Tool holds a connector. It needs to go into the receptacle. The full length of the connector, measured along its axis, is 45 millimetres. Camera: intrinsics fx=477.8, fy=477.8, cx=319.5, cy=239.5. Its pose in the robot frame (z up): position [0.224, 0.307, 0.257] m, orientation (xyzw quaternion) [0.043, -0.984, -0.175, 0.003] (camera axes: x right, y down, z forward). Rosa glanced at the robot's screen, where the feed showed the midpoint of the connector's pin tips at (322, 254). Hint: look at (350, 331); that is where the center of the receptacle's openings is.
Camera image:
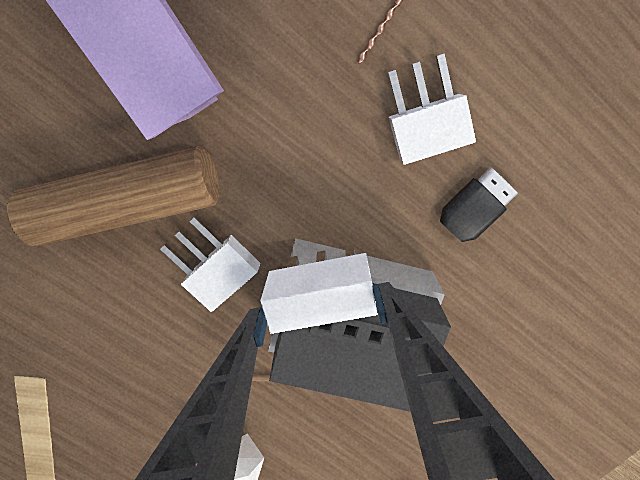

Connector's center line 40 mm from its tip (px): (319, 301)
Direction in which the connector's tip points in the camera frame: [0.03, -0.36, 0.93]
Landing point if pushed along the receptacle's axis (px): (322, 249)
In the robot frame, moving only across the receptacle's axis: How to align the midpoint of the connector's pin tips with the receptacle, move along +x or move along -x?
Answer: -x
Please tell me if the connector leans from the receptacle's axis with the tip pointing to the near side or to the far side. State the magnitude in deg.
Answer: Near side, 1 degree
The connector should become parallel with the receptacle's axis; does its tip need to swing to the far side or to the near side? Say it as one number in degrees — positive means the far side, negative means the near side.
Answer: 1
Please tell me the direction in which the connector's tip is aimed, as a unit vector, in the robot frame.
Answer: [-0.02, -0.02, -1.00]
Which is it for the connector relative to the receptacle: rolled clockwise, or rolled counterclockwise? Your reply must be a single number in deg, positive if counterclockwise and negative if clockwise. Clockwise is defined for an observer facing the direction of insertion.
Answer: 27
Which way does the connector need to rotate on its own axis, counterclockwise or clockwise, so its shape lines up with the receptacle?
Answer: Clockwise
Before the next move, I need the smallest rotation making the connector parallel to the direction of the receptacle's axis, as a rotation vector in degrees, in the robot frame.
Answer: [1, -1, 0]
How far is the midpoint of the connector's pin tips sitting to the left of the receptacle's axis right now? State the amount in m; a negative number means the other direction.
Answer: 0.011
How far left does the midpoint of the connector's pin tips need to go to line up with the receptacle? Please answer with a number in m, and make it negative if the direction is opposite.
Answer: -0.011
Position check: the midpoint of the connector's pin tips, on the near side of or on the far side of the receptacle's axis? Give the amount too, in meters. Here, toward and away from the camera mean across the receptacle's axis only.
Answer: Near side, 0.041 m
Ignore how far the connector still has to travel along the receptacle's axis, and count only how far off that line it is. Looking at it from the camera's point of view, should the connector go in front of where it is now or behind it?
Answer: behind
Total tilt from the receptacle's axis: 2 degrees
